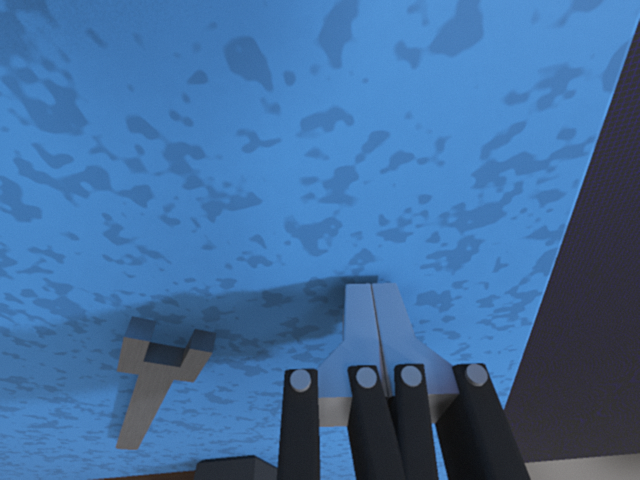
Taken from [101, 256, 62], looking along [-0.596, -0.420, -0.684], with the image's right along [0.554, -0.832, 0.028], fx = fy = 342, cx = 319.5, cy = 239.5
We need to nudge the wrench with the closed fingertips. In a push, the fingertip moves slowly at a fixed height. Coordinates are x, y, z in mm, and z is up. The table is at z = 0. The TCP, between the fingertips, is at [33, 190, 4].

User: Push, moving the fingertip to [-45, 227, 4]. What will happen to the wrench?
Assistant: It slides, and turns counterclockwise by about 15° (seen from above).

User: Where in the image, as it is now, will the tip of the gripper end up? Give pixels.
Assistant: [175, 369]

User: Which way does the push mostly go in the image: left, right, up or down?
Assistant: left

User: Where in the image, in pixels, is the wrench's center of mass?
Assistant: [146, 400]

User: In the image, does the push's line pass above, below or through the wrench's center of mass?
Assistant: Above it
